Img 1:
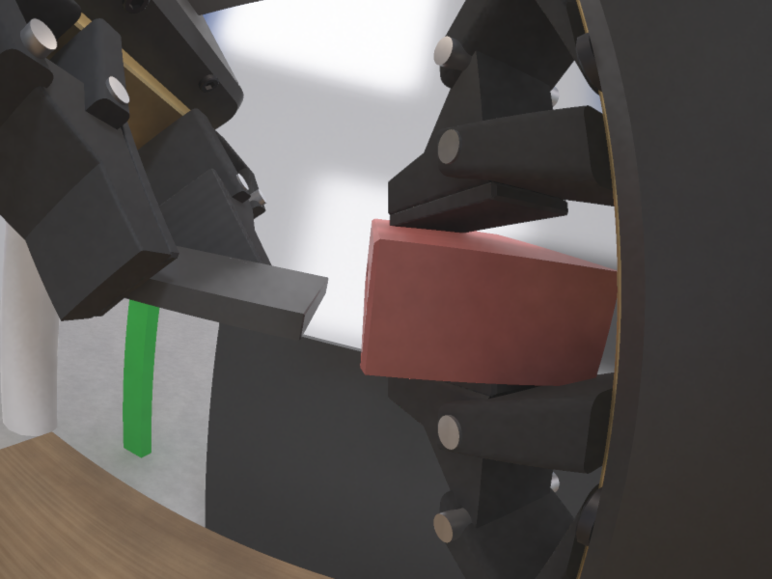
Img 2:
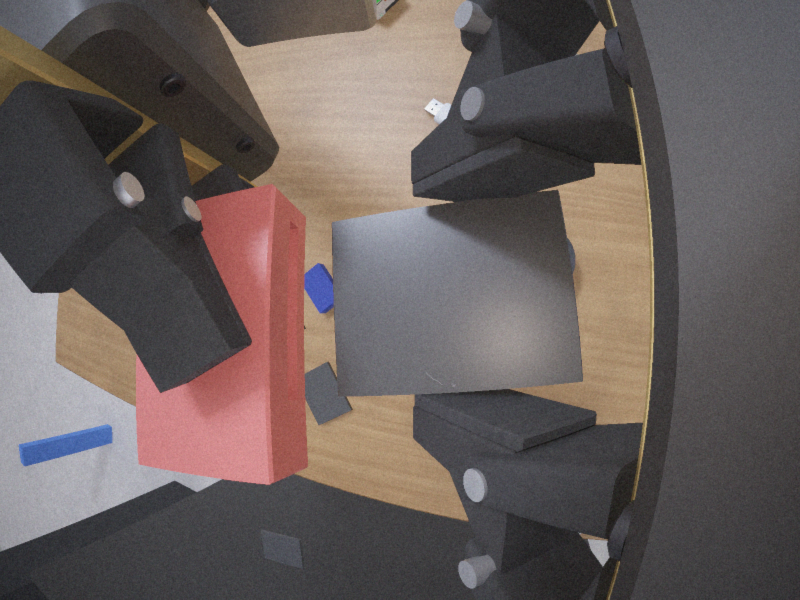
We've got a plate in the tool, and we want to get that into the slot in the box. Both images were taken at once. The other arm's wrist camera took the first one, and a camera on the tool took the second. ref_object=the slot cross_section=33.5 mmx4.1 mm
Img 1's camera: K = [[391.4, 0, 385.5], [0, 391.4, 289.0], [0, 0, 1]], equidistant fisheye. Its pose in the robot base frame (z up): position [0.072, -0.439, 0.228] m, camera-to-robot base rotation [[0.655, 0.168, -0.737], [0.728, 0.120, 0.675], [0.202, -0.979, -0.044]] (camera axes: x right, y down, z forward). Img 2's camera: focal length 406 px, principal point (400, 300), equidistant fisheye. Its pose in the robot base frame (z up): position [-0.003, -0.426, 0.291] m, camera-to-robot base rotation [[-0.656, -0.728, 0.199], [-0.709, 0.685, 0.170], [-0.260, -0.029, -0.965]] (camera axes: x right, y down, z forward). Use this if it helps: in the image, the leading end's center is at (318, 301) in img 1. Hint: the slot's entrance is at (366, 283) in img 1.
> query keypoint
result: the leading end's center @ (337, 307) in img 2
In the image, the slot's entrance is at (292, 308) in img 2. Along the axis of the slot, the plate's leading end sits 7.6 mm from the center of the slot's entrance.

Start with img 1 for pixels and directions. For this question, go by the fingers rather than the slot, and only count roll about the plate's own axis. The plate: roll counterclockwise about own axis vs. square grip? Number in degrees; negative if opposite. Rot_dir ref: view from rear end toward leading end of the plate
-8.6
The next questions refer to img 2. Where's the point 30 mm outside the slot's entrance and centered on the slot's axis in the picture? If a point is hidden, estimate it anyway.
(457, 295)
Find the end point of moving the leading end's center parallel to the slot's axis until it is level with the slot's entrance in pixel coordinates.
(300, 310)
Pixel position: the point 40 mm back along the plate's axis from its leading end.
(557, 285)
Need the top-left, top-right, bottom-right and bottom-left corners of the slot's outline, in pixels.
(290, 220), (298, 228), (297, 399), (288, 400)
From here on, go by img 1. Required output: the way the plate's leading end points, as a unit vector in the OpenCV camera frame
[0.98, 0.20, 0.09]
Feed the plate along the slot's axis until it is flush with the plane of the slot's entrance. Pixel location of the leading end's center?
(364, 306)
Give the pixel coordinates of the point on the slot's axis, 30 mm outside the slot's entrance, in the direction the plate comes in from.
(193, 265)
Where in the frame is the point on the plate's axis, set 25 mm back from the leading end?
(180, 271)
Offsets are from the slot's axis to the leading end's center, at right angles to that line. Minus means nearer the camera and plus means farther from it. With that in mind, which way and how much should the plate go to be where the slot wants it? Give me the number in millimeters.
-1 mm
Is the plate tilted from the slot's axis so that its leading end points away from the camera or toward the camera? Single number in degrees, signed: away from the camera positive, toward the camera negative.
1.4
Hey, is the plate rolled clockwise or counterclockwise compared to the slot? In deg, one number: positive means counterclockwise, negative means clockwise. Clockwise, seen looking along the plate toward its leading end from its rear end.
3.4
